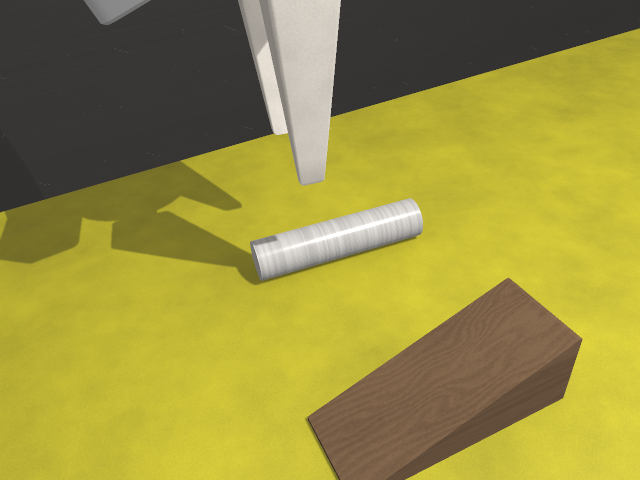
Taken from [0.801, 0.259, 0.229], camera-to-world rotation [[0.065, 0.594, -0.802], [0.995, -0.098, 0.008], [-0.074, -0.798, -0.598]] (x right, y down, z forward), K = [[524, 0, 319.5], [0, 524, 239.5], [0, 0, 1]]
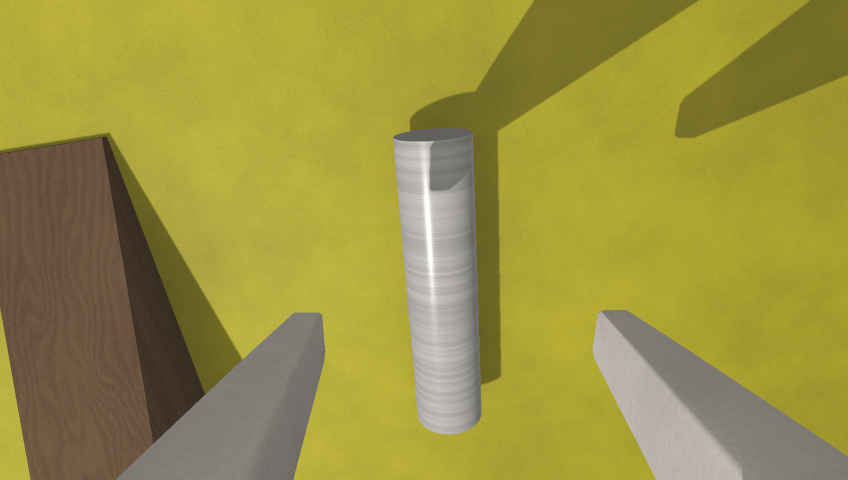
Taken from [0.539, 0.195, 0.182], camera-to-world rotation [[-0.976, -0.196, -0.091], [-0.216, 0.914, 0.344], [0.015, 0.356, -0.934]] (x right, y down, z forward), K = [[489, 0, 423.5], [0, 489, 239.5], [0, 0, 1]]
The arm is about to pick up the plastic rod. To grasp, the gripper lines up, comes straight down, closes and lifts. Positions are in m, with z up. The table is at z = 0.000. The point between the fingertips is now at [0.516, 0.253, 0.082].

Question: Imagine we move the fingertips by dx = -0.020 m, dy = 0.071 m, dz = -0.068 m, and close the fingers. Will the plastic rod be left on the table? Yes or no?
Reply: No
